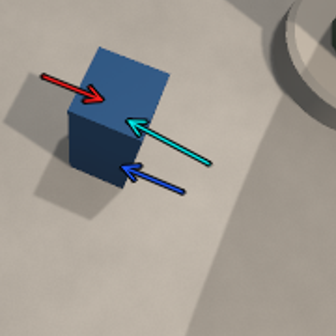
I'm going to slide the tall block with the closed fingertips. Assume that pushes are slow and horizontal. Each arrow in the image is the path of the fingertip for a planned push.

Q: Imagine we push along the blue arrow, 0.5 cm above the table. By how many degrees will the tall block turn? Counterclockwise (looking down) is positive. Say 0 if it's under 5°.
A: -24
